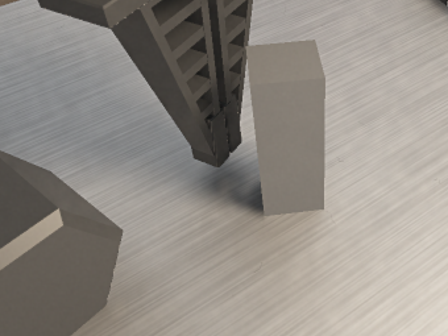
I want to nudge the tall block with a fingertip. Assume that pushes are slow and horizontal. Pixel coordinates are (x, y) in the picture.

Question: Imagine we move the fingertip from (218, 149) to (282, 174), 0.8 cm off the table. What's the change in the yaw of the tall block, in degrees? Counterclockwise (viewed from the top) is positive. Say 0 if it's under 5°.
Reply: -12
